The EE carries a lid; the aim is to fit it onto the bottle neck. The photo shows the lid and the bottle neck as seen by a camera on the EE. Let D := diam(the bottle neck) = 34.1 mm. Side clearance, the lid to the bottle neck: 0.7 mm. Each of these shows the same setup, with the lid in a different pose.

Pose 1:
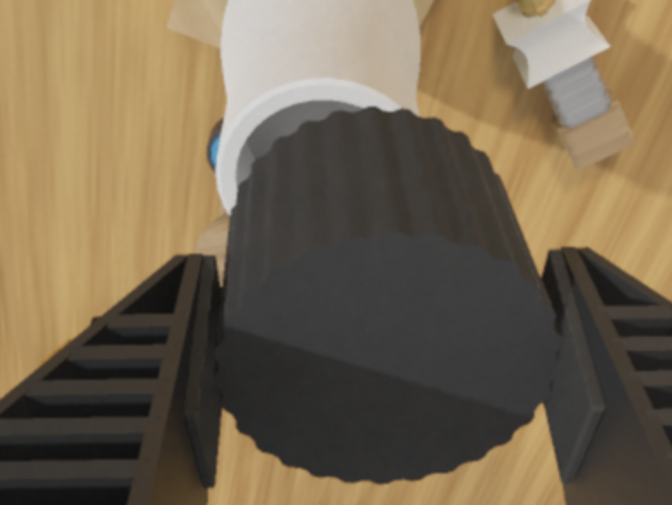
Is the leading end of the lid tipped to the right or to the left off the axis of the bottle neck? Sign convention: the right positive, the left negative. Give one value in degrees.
-1
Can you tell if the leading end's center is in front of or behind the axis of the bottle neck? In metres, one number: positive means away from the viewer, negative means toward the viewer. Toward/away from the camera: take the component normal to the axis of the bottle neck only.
0.000
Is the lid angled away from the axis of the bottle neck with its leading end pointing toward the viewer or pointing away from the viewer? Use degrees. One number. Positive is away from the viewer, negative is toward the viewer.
0
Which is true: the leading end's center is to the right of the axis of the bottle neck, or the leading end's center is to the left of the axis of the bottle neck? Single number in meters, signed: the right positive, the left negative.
0.006
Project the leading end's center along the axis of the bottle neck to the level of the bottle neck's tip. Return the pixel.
(363, 175)
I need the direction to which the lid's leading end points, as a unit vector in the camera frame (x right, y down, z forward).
[-0.03, -0.61, 0.79]
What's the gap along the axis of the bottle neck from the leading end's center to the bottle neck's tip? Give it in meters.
0.016 m

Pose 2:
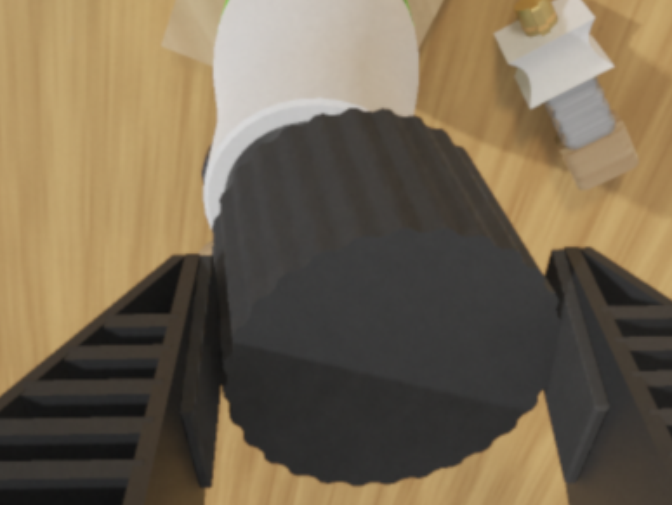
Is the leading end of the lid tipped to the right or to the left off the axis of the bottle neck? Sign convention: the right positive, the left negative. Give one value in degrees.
-8
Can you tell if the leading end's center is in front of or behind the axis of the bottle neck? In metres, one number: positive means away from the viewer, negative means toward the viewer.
0.000
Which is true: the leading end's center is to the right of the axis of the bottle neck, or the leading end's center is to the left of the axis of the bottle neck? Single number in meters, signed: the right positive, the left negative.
0.005
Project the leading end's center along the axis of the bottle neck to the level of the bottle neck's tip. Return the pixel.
(349, 203)
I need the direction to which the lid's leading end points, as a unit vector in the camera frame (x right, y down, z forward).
[-0.15, -0.59, 0.79]
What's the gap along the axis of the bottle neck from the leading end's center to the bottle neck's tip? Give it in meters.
0.009 m

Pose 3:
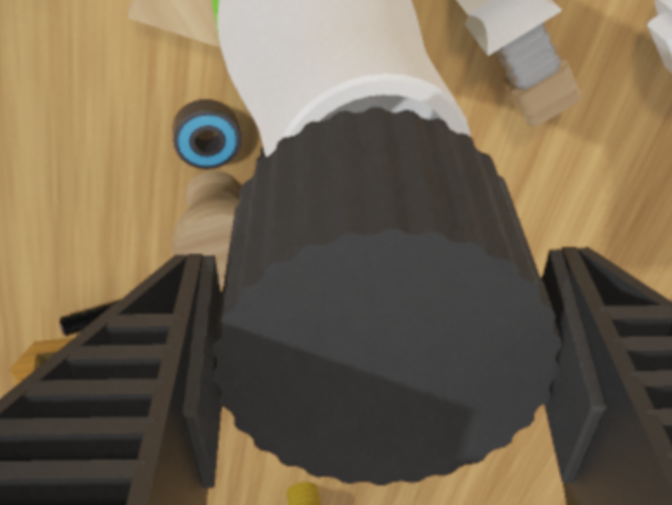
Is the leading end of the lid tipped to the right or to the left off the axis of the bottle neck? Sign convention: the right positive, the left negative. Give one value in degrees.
8
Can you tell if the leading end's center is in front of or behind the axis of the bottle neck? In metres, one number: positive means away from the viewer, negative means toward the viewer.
-0.005
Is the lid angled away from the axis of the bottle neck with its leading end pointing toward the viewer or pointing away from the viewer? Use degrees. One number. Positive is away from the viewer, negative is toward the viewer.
7
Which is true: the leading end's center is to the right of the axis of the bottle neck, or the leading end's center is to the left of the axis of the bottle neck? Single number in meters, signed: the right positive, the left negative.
-0.004
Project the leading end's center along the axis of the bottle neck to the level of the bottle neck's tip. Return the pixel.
(342, 155)
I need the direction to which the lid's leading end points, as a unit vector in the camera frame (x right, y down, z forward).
[0.00, -0.60, 0.80]
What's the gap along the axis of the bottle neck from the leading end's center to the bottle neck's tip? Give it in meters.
0.022 m

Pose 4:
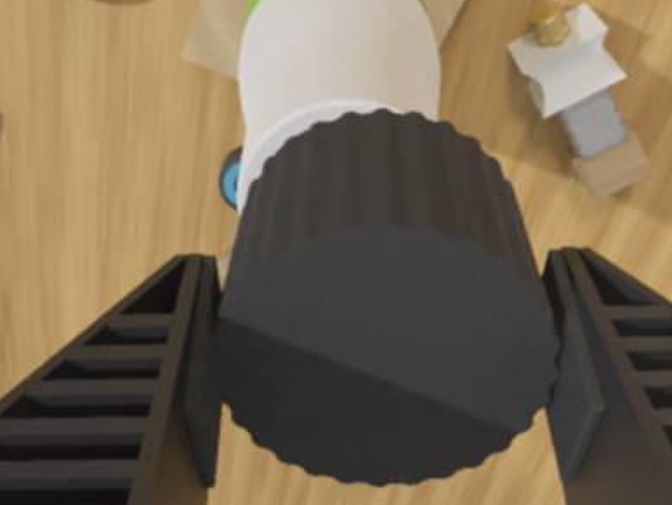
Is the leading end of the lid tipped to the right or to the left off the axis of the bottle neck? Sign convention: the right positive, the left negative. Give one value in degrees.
3
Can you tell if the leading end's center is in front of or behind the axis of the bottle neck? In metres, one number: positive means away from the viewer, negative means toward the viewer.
-0.001
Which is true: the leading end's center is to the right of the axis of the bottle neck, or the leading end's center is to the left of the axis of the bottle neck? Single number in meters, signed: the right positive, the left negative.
0.004
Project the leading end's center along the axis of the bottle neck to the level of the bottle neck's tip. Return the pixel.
(374, 198)
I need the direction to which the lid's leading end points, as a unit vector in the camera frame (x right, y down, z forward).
[0.04, -0.58, 0.81]
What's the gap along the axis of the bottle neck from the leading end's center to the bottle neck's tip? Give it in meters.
0.011 m

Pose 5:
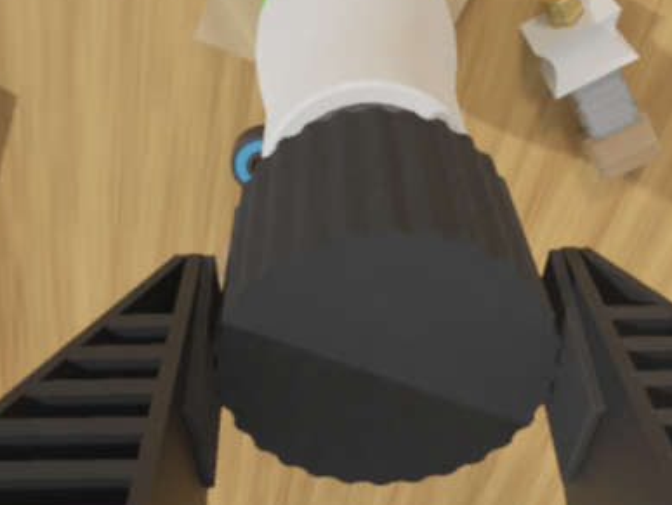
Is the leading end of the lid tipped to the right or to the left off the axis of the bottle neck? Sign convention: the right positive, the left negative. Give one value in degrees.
0
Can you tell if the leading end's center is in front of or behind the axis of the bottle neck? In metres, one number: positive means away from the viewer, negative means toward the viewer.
0.000
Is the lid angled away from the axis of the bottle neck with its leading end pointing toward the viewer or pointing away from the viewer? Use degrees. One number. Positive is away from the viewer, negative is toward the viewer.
0
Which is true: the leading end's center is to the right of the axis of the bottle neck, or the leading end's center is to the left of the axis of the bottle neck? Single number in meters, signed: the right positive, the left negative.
0.000
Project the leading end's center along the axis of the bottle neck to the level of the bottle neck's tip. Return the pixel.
(367, 184)
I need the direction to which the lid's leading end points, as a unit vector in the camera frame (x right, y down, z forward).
[0.00, -0.60, 0.80]
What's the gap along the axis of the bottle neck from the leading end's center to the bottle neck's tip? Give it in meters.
0.015 m

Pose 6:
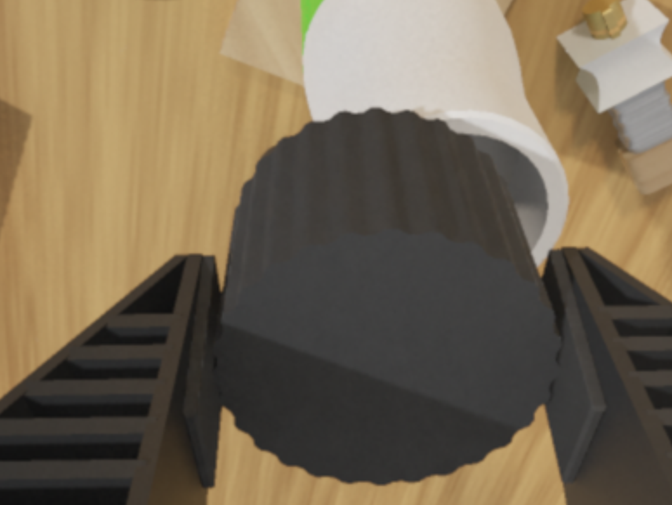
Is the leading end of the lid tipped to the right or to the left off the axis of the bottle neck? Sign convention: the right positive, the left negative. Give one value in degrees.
2
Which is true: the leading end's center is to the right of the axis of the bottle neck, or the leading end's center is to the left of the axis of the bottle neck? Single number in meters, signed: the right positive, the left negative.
-0.012
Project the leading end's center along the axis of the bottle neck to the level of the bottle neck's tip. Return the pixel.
(370, 223)
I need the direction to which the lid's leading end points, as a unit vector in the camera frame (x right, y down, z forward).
[0.00, -0.60, 0.80]
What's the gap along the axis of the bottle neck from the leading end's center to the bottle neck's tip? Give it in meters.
0.003 m

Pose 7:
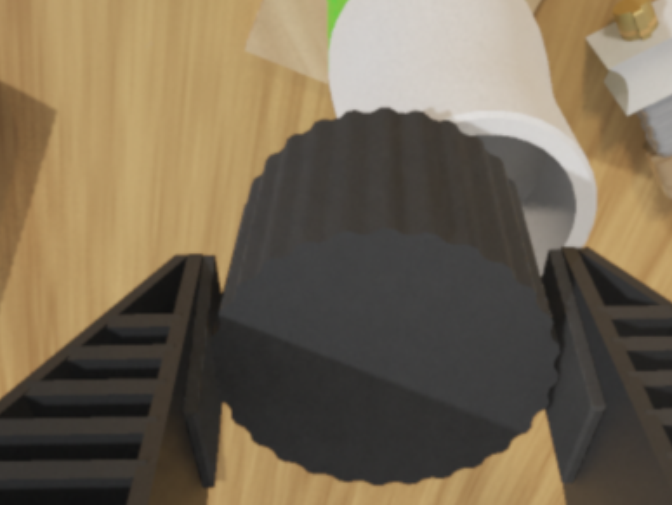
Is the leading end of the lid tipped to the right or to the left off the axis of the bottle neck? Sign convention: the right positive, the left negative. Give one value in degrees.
3
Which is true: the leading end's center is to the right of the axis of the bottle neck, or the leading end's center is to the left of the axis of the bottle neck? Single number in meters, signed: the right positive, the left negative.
-0.014
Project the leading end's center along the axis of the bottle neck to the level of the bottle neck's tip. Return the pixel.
(380, 228)
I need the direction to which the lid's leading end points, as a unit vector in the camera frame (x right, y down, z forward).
[0.06, -0.60, 0.80]
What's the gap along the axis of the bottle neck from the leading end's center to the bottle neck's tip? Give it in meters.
0.002 m

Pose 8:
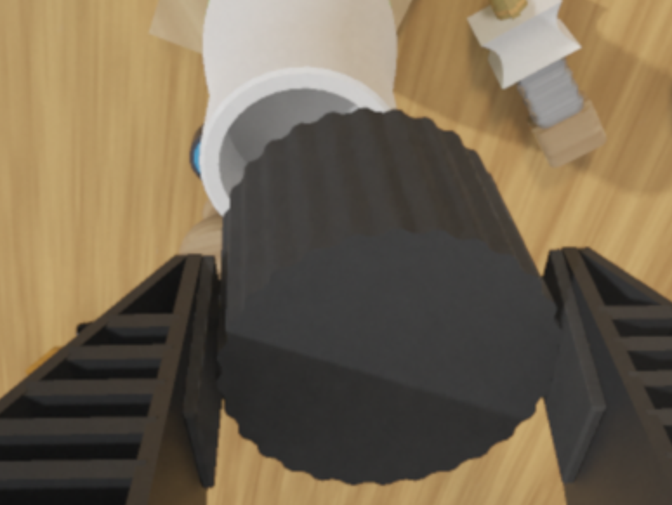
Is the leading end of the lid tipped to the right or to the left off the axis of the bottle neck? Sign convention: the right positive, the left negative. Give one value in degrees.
-3
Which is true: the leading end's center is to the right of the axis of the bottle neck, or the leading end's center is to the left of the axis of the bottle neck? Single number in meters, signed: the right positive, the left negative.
0.008
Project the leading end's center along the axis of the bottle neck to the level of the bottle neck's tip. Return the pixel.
(352, 164)
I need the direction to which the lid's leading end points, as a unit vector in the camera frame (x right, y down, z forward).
[-0.07, -0.60, 0.80]
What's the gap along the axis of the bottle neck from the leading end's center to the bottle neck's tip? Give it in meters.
0.021 m
